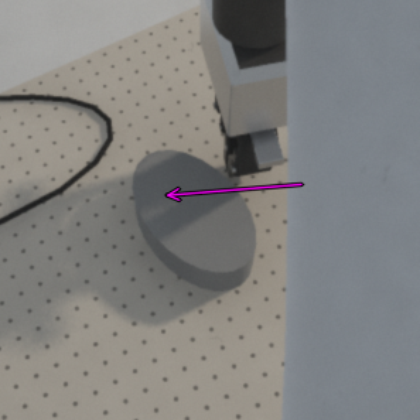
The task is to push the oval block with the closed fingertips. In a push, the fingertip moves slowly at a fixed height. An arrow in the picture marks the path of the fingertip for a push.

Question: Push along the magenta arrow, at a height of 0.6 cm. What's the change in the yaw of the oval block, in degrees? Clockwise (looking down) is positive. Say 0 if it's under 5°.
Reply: -40
